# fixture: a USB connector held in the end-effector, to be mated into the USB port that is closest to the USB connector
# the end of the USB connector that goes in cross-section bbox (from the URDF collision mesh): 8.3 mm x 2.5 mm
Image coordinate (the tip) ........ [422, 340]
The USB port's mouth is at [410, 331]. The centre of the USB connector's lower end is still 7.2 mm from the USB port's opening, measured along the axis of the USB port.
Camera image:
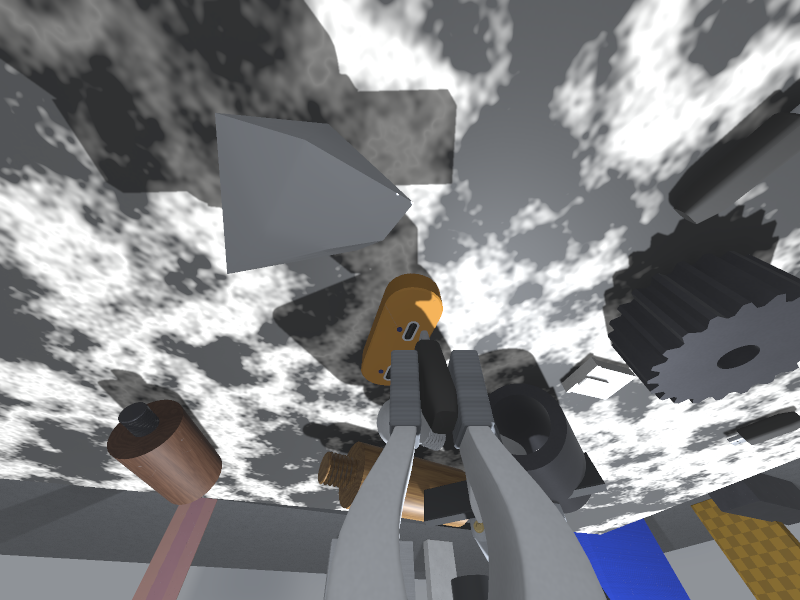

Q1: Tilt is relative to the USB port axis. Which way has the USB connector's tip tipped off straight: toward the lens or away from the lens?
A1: Away from the lens, by 12°.
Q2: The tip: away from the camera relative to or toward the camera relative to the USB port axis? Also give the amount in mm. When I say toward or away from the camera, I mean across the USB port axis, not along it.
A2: 2.2 mm toward
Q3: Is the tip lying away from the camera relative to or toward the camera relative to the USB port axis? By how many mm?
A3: 2.2 mm toward
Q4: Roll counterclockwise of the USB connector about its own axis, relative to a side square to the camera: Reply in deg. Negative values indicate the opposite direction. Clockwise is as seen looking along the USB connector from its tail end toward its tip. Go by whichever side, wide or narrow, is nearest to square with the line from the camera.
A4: -24
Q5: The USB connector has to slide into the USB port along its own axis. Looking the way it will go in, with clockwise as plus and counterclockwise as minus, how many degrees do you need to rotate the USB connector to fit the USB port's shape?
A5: +8°
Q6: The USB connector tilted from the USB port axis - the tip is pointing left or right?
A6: left
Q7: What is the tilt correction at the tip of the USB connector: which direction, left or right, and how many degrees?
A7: Right, 4°
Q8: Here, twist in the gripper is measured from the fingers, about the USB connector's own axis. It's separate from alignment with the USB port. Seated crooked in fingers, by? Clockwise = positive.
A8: +9°
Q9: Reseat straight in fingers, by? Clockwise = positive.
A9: -9°
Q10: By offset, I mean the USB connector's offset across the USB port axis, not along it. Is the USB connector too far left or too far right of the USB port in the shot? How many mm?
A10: Right, 3.8 mm
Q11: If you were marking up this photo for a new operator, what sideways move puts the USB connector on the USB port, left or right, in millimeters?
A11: Left, 3.8 mm
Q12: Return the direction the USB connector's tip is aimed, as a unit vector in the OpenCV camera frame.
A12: [-0.08, -0.43, 0.90]
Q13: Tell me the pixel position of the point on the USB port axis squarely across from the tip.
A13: [411, 346]
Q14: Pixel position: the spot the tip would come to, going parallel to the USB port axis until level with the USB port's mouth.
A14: [420, 325]
